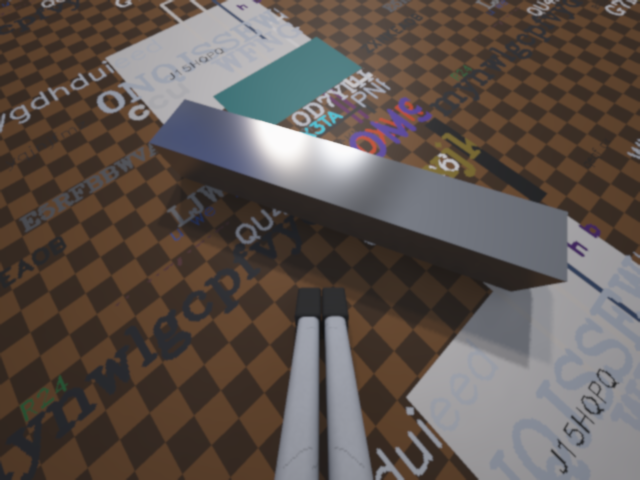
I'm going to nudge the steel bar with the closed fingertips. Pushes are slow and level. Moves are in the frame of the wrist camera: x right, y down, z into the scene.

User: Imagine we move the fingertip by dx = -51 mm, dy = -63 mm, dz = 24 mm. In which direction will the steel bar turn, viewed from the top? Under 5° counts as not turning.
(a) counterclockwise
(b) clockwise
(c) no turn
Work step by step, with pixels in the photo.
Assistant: The push goes from (321, 299) to (220, 163).
In the photo, it goes mostly up.
The center of mass is at (340, 191). Projected to the push's height, it's at (340, 196).
The push's line passes left of the center of mass.
Pushing up, left of the center of mass, turns it clockwise.
Answer: b
